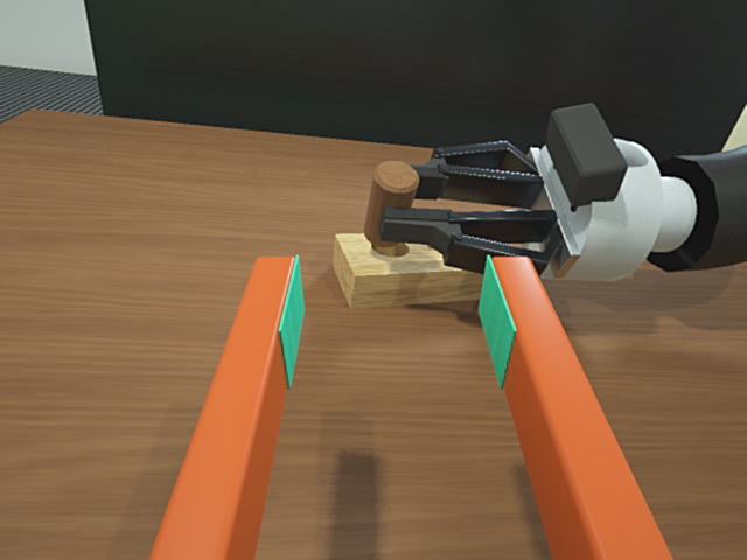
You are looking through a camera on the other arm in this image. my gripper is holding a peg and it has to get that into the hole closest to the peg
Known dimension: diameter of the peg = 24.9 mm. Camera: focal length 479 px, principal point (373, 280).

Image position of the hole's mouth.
(390, 247)
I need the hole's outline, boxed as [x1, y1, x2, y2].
[371, 237, 409, 257]
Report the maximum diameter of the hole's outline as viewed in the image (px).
39
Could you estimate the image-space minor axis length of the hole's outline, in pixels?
19
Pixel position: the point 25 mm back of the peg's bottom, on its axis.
(389, 206)
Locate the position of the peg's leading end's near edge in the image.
(380, 246)
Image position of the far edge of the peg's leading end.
(385, 222)
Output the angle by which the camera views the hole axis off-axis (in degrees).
61
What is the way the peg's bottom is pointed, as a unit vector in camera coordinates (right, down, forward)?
[-0.14, 0.57, 0.81]
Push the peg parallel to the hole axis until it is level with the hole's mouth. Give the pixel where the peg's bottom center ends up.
(380, 251)
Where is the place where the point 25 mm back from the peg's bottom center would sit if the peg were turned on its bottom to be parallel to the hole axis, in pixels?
(388, 197)
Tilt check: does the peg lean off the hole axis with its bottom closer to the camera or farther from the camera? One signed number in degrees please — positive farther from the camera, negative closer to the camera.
21
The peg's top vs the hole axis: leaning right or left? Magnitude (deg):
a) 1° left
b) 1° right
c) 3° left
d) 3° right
d
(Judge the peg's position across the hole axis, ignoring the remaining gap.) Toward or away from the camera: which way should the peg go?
Away from the camera
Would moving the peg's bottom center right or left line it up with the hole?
Right
